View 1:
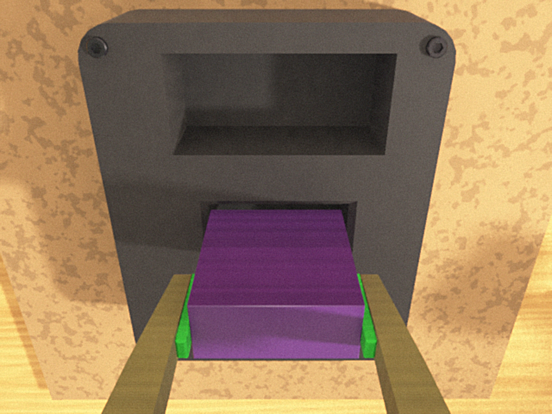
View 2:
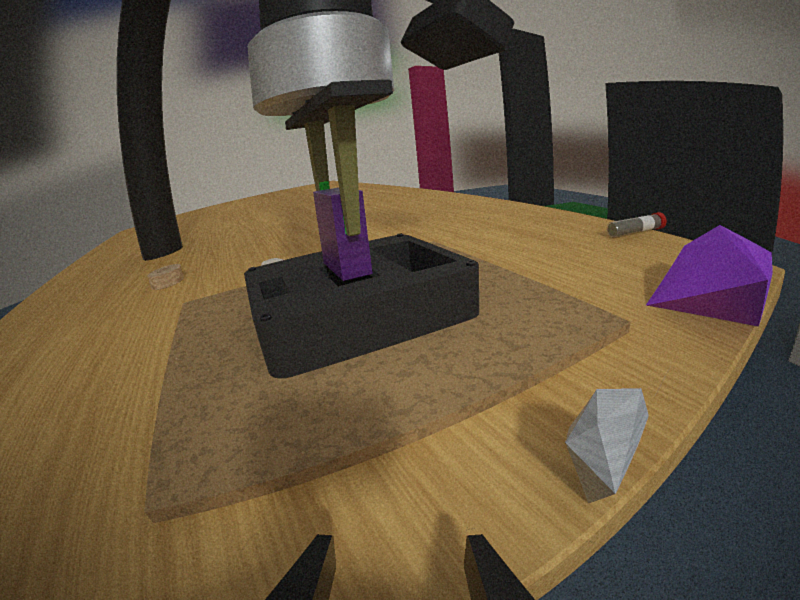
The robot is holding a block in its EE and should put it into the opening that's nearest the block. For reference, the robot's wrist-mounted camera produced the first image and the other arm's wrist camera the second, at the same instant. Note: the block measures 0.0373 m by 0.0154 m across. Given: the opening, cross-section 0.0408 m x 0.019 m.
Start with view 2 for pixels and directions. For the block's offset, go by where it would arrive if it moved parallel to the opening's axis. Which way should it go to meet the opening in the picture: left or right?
Left
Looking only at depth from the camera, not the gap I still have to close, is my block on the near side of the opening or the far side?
It's on the far side.
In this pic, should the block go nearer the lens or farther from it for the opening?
Nearer
